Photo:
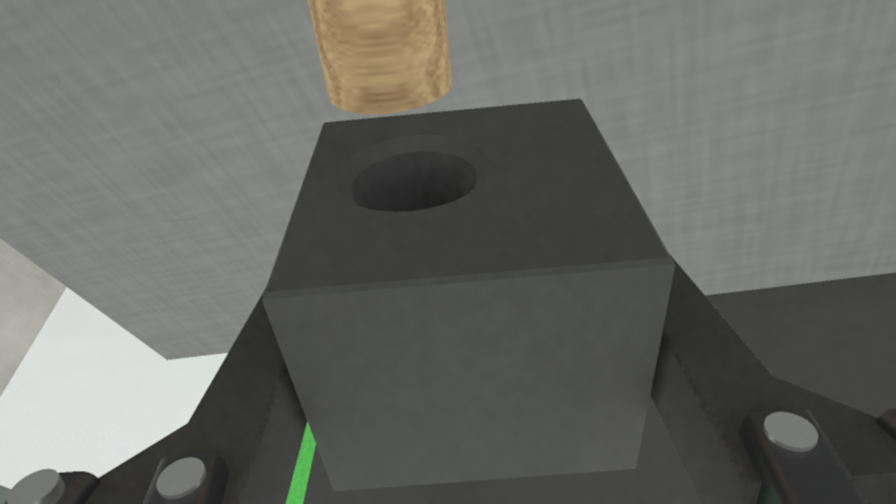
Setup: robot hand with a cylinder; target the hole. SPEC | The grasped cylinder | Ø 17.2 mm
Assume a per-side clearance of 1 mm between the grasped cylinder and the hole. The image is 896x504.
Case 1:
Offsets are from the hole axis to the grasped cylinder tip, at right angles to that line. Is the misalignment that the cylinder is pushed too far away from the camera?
Yes
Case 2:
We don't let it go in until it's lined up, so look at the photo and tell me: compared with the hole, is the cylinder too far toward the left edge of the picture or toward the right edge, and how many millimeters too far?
Toward the left edge, 1.5 mm
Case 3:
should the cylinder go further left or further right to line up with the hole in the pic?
further right
